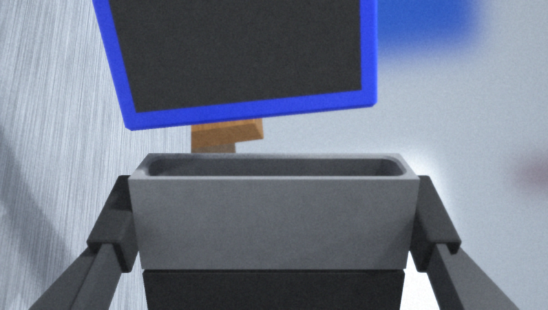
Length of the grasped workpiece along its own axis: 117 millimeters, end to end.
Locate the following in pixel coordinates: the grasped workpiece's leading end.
[250, 116]

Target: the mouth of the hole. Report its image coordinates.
[274, 165]

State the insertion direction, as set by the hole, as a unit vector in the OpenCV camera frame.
[0.00, 0.93, 0.37]

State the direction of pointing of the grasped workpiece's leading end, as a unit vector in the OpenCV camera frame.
[0.10, 0.92, 0.38]

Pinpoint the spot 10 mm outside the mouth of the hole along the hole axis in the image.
[274, 131]

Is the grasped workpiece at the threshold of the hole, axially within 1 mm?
no

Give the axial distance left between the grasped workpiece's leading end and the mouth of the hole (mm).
14

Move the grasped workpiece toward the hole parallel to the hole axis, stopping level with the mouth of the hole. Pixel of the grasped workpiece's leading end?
[252, 165]

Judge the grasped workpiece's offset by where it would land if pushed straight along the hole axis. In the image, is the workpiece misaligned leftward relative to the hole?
Yes

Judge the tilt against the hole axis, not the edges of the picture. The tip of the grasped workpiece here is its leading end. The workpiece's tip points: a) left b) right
b
